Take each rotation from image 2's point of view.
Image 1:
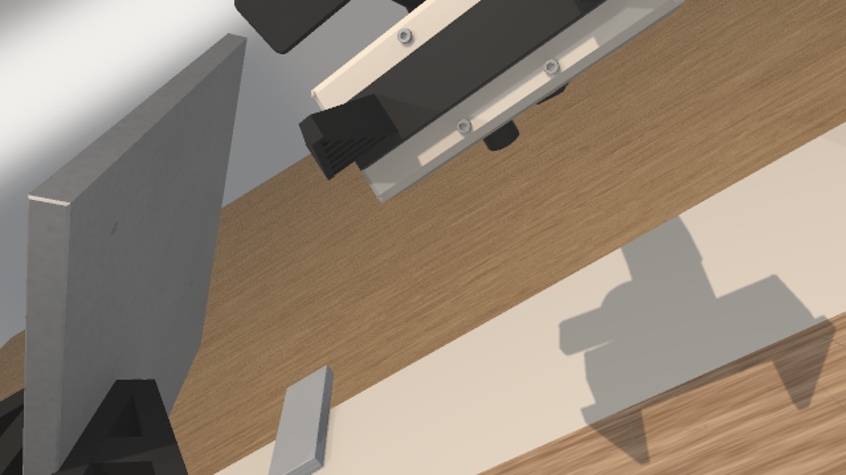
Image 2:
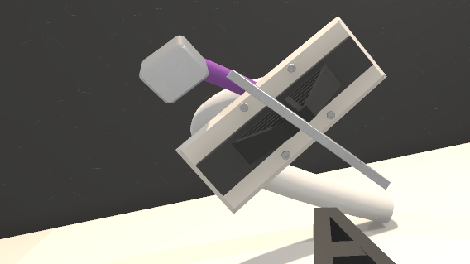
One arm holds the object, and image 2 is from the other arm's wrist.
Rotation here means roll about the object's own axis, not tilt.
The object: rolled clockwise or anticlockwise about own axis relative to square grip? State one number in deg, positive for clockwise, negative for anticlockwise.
-14
